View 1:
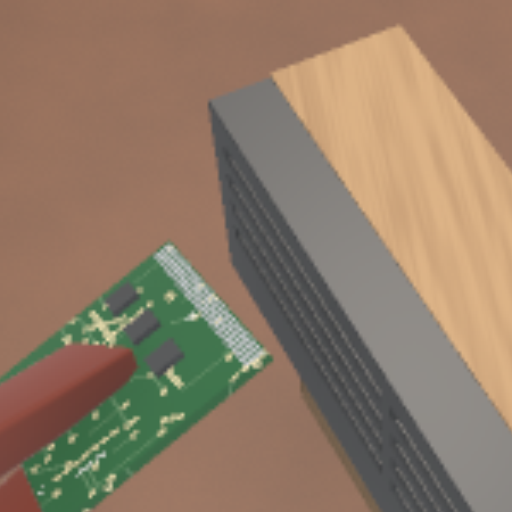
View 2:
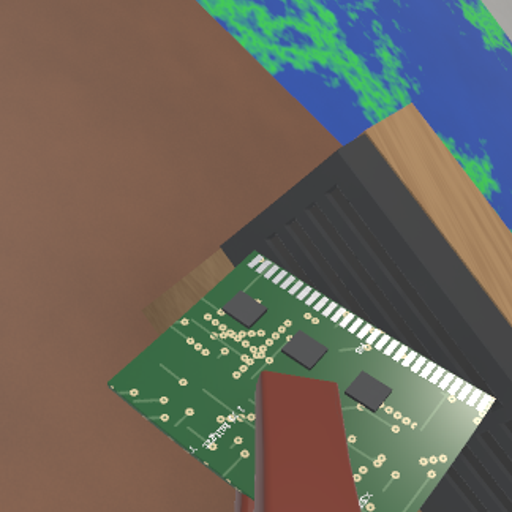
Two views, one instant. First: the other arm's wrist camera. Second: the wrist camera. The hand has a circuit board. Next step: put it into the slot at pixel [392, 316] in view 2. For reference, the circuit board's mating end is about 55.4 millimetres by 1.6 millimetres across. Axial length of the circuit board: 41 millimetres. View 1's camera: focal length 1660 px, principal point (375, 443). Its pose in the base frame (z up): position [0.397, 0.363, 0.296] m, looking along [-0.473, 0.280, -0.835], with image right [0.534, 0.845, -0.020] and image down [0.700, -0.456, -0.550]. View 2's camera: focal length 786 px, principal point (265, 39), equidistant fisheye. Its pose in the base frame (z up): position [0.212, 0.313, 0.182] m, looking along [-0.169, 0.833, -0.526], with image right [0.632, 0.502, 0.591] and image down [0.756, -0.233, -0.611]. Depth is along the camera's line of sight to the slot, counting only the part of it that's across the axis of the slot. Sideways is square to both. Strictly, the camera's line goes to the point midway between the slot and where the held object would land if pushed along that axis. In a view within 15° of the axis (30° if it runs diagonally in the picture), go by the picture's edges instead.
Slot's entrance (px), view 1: (300, 295)
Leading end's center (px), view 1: (217, 294)
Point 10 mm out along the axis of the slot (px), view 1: (244, 317)
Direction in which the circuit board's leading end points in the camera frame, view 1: [0.77, -0.64, 0.03]
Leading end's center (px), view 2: (369, 324)
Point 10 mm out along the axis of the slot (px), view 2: (369, 339)
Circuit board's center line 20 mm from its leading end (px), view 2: (304, 398)
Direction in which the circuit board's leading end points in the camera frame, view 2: [0.63, -0.45, 0.64]
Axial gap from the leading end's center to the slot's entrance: 13.0 mm
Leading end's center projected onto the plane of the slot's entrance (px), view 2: (398, 295)
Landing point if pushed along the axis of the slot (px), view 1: (290, 264)
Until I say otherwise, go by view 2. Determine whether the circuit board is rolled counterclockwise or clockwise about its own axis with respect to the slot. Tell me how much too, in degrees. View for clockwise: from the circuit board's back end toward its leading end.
29 degrees counterclockwise
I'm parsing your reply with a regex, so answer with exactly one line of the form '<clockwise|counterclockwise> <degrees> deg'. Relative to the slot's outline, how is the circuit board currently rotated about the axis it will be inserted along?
counterclockwise 29 deg
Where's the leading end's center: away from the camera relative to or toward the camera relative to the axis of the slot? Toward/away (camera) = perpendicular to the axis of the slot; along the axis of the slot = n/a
Toward
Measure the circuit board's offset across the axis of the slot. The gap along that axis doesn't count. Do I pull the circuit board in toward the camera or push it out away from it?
Push it out away from the camera, 5.0 mm.
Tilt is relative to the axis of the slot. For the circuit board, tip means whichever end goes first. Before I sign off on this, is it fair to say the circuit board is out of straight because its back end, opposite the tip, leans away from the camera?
Yes
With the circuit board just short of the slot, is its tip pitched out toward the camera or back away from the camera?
Out toward the camera
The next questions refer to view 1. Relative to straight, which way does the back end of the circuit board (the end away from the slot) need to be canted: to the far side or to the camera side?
Camera side
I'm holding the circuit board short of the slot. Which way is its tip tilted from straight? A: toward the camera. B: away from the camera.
A
